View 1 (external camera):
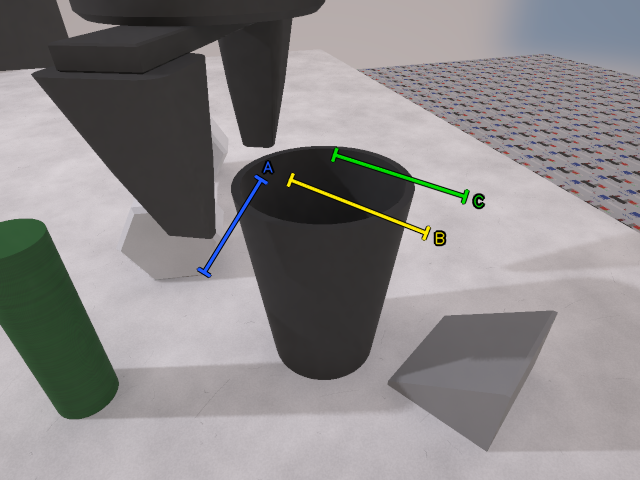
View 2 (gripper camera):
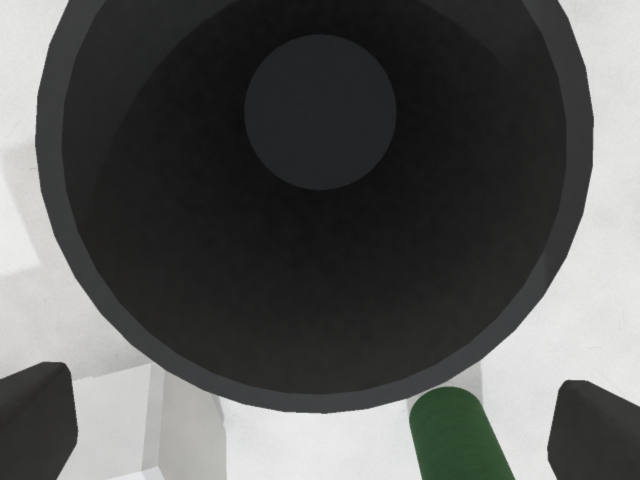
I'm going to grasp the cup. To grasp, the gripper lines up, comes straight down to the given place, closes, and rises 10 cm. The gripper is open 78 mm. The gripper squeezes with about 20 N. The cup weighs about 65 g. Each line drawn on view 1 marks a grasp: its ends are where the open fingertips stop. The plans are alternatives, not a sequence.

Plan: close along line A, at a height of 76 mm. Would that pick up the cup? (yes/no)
no

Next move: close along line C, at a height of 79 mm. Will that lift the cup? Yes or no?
No

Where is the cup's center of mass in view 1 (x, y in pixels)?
[323, 274]
